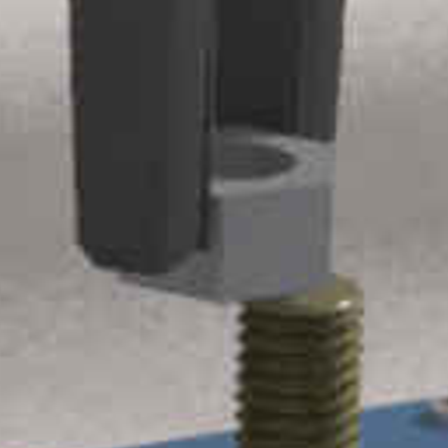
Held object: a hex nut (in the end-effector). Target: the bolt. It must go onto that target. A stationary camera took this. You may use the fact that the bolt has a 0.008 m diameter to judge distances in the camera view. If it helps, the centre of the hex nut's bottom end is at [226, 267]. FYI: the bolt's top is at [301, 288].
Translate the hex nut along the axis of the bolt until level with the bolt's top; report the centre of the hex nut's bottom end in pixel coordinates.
[226, 297]
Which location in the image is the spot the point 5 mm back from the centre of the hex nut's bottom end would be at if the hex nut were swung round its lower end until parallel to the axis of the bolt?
[228, 189]
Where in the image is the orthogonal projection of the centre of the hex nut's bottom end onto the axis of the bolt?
[302, 258]
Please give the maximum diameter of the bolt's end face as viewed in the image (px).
124
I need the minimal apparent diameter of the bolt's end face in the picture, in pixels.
39
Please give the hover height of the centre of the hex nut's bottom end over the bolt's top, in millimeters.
2
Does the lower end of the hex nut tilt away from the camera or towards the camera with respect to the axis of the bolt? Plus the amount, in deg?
0.0°
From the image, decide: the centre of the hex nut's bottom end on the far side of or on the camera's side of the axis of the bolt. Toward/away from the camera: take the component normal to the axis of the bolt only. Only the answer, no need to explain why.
camera's side
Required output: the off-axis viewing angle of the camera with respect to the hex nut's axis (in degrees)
71.8
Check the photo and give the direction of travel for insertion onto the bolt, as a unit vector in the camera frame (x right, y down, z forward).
[-0.04, 0.97, 0.22]
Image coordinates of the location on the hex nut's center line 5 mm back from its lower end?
[228, 189]
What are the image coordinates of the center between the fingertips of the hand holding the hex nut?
[210, 212]
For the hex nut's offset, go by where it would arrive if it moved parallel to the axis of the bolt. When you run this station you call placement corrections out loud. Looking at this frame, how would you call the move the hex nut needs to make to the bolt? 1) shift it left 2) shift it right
2
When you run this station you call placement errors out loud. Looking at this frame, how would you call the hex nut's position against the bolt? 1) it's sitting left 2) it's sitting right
1
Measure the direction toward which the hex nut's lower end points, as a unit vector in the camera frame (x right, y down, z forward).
[-0.04, 0.97, 0.22]
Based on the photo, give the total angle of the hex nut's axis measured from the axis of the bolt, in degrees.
0.0
